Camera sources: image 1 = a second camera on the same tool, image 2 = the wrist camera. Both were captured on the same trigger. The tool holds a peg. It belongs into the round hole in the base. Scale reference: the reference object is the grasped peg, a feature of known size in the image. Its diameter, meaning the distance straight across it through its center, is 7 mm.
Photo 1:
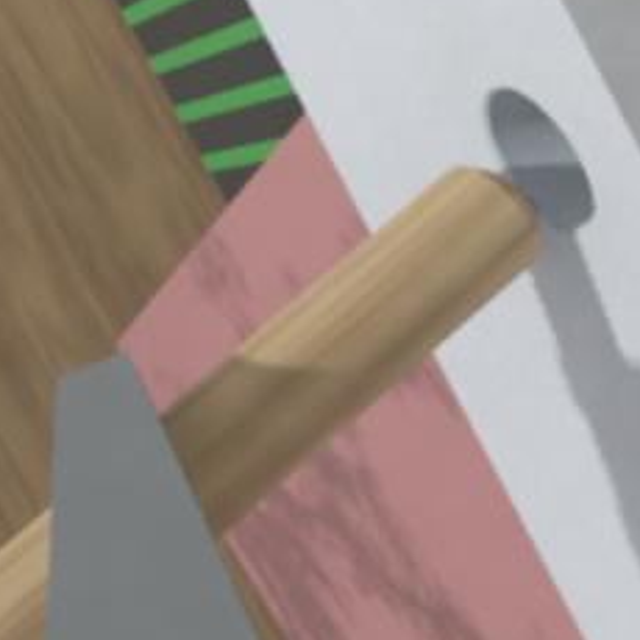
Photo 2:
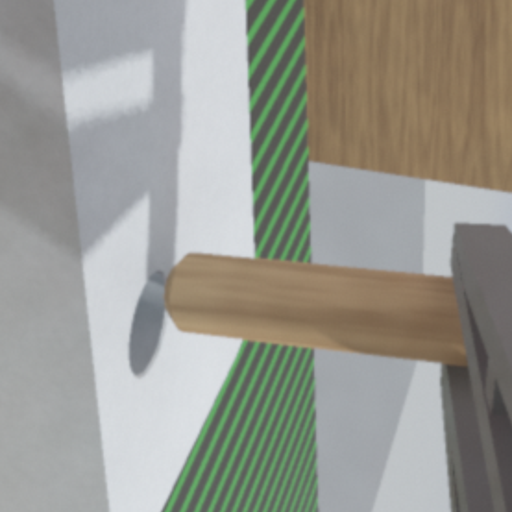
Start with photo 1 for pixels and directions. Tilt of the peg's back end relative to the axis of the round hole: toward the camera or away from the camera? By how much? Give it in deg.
Toward, 2°
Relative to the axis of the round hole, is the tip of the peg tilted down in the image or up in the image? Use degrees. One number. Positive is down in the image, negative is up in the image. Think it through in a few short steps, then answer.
Tip at (507, 201)
30 mm back along its center line: (115, 539)
If it were straight, that would be at (61, 466)
The difference has a component of 90.0 px down in the image
At about 19.17 px/mm, that's 90.0 / 19.17 = 4.7 mm
Its back end leans asin(4.7 / 30) = 9° that way, so its tip points up in the image
Answer: -9
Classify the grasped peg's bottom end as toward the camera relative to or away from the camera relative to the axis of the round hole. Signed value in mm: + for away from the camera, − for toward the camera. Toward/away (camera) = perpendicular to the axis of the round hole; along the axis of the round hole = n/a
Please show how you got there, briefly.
Photo 1: tip at (507, 201), round hole at (536, 160)
Photo 2: tip at (175, 290), round hole at (149, 324)
Let g be the gap along the axis, d the offset away from photo 1's camera, and s the offset downward in photo 1
s ≈ 1.2 mm
In photo 1 it looks 2.7 mm out along the axis: 0.91 g + 0.42 d = 2.7
In photo 2 it looks -3.2 mm across the axis (down is positive): -0.84 d - 0.55 s = -3.2
Solving: g = 1.6 mm, d = 3.0 mm
Answer: 3.0
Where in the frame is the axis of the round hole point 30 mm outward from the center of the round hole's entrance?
(83, 427)
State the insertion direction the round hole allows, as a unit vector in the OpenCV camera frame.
[0.86, -0.46, 0.20]
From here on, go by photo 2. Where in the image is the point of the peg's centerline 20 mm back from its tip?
(391, 313)
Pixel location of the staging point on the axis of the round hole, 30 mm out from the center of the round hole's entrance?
(491, 390)
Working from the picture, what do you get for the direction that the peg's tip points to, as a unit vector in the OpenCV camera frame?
[-0.93, -0.02, 0.37]
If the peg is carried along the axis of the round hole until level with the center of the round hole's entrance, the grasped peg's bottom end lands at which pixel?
(160, 287)
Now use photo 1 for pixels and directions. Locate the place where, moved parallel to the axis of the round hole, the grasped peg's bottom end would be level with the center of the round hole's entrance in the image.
(527, 189)
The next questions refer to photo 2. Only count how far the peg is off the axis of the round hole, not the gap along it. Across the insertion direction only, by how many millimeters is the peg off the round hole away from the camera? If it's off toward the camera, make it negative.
+0.8 mm
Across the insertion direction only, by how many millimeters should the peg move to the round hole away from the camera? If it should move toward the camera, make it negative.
-0.8 mm
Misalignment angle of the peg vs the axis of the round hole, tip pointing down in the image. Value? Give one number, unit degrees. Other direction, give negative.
4
